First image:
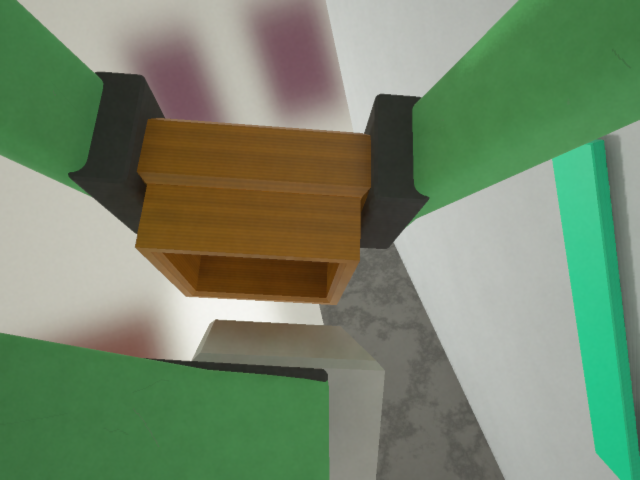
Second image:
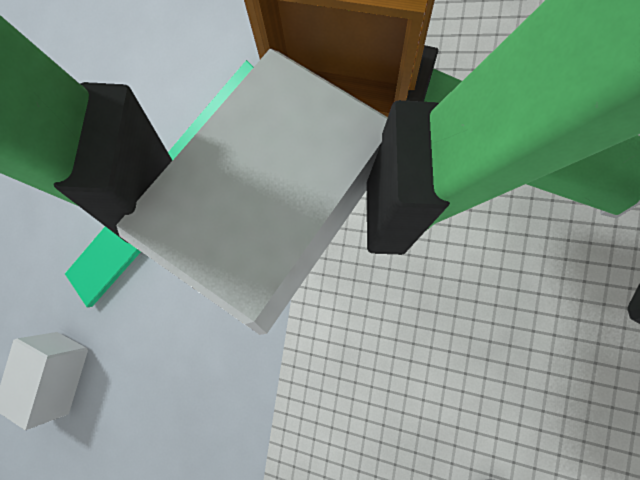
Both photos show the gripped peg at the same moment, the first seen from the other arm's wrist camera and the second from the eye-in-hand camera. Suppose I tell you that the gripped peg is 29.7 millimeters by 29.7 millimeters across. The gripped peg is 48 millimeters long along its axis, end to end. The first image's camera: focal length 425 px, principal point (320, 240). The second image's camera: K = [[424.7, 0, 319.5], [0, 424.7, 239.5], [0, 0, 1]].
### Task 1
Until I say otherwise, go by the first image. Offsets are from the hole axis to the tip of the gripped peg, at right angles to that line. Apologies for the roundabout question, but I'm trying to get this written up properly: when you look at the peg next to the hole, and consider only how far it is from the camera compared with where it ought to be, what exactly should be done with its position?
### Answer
Move it farther from the camera
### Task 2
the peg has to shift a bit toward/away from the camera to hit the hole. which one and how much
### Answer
away, 1.9 mm
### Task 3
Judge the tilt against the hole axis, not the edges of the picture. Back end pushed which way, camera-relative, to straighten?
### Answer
Toward the camera.
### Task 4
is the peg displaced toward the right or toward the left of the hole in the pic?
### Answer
toward the right
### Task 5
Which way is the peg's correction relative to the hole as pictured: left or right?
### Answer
Left
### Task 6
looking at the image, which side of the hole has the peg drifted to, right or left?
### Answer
right
